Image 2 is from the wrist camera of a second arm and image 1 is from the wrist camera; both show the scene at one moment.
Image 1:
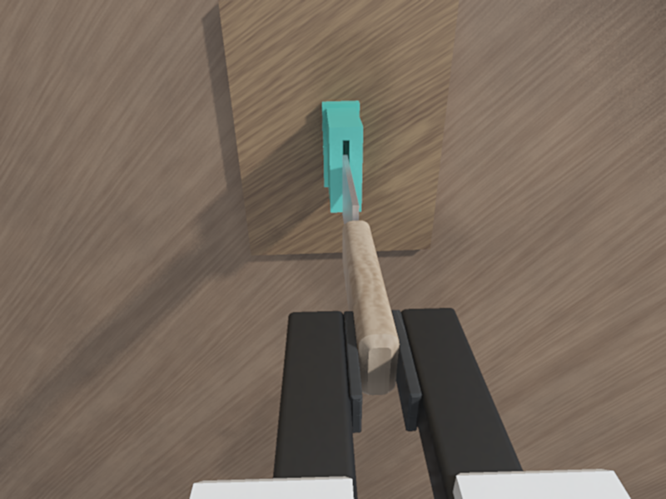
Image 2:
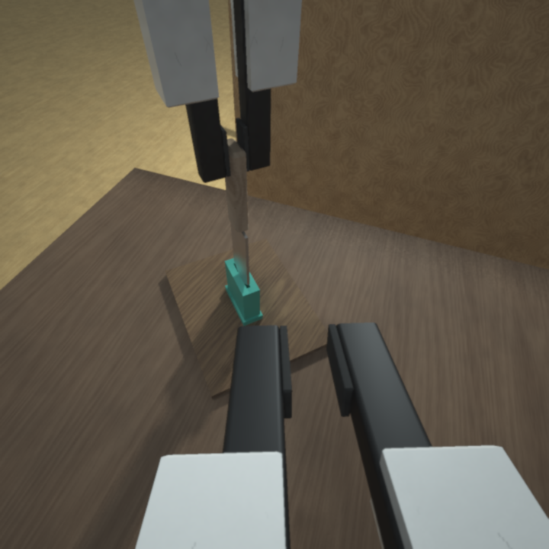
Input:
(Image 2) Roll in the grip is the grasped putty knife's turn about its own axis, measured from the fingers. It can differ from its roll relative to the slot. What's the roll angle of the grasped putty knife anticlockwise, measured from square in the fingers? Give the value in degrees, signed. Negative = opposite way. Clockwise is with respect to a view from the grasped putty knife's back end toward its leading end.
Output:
0
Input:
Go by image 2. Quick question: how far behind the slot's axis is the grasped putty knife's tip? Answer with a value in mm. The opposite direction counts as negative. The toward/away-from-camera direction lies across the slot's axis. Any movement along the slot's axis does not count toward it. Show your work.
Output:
Image 2: leading end at (242, 278), slot at (241, 275)
Image 1: leading end at (343, 179), slot at (346, 171)
Let g be the gap along the axis, d the offset away from image 2's camera, and s the offset to the right in image 2
s ≈ 0.1 mm
In image 2 it looks -2.7 mm out along the axis: 0.63 g + 0.78 d = -2.7
In image 1 it looks 3.0 mm out along the axis: 0.36 g - 0.8 d + 0.47 s = 3.0
Solving: g = 0.2 mm, d = -3.6 mm
Final answer: -3.6
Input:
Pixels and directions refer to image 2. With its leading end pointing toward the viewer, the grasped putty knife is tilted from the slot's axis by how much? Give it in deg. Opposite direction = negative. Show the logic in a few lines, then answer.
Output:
Leading end at (242, 278)
50 mm back along its center line: (239, 233)
If it were straight, that would be at (239, 233)
The difference has a component of 0.1 px away from the viewer
At about 1.0 px/mm, that's 0.1 / 1.0 = 0.1 mm
Its back end leans asin(0.1 / 50) = 0° that way
Final answer: 0
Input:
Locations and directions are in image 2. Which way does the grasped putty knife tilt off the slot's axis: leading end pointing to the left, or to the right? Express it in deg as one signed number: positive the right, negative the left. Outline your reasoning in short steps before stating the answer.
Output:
Leading end at (242, 278)
50 mm back along its center line: (239, 233)
If it were straight, that would be at (239, 233)
The difference has a component of 0.0 px to the right
At about 1.44 px/mm, that's 0.0 / 1.44 = 0.0 mm
Its back end leans asin(0.0 / 50) = 0° that way
Final answer: 0
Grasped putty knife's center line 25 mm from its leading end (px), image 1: (347, 202)
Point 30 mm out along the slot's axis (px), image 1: (351, 199)
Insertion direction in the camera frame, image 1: [-0.04, -0.50, 0.86]
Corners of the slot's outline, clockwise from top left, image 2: (233, 263), (236, 262), (250, 287), (246, 288)
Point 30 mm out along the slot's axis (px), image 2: (240, 249)
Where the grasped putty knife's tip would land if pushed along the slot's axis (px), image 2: (242, 278)
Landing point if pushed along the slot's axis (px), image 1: (343, 178)
